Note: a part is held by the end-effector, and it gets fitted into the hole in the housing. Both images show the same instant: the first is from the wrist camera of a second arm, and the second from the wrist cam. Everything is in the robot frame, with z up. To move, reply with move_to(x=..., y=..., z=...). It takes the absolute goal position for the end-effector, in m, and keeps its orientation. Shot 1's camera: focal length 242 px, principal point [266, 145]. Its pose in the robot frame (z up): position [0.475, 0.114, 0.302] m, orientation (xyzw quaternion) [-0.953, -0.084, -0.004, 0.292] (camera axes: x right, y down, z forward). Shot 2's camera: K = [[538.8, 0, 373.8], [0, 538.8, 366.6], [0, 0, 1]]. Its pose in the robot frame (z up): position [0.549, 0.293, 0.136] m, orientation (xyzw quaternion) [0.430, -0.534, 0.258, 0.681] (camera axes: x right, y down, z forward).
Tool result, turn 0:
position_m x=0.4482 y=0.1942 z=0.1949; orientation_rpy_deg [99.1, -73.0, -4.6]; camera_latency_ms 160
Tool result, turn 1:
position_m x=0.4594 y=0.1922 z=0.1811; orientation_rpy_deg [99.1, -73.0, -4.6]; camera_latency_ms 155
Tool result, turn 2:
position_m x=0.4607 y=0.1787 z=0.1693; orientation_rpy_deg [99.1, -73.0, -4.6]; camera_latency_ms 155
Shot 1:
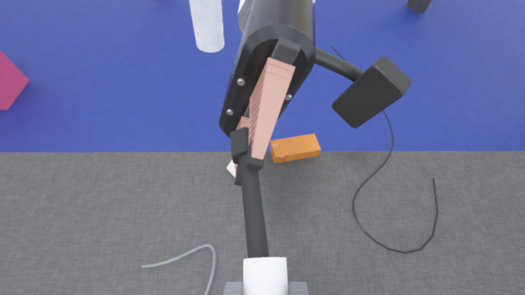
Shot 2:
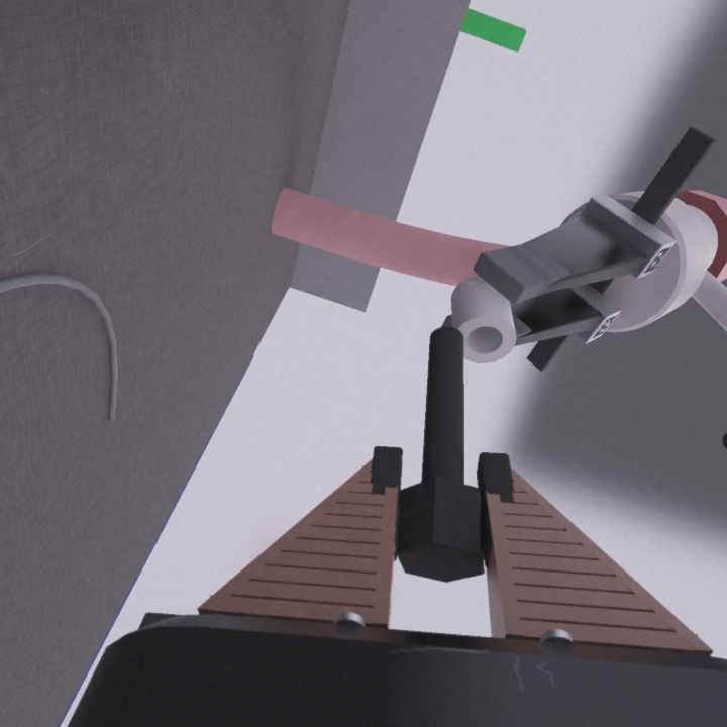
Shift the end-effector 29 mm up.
move_to(x=0.4607, y=0.1787, z=0.1983)
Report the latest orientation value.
[99.1, -73.0, -4.6]
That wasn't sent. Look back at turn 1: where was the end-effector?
x=0.4594 y=0.1922 z=0.1811
